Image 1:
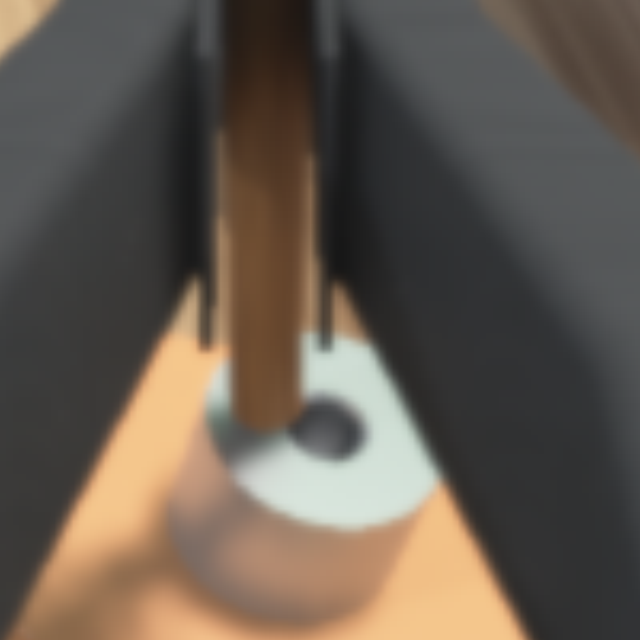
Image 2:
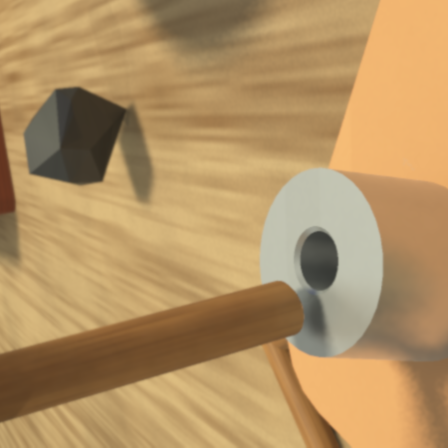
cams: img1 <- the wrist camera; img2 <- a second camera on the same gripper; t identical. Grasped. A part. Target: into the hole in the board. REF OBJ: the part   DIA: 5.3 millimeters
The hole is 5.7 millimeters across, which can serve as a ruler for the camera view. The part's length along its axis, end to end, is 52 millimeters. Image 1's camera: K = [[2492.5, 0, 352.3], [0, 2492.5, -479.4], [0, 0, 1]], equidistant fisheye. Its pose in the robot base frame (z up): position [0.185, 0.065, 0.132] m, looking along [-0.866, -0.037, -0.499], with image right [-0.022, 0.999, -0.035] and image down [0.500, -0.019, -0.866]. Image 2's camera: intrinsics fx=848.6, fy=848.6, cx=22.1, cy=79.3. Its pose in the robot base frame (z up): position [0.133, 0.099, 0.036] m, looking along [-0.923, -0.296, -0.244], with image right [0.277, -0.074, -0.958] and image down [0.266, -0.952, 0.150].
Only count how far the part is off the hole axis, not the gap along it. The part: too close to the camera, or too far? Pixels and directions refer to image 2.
Too far
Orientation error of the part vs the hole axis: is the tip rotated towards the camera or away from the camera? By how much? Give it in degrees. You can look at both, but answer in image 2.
Away, 1.1°
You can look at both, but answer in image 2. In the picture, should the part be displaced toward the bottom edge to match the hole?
No
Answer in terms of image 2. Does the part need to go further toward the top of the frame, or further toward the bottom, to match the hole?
Further toward the top
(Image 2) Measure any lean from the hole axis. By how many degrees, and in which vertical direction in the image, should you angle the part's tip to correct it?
15.3° down
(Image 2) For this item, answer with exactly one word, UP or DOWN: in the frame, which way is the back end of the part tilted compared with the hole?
DOWN
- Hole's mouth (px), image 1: [326, 426]
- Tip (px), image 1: [266, 402]
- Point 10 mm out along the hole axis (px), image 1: [363, 340]
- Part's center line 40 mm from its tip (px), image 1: [267, 41]
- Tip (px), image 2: [287, 307]
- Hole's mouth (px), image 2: [315, 260]
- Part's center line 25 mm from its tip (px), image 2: [55, 372]
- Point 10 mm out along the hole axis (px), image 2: [226, 252]
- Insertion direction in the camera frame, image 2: [0.94, 0.14, 0.32]
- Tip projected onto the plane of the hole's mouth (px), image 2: [303, 308]
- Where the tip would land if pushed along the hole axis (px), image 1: [259, 419]
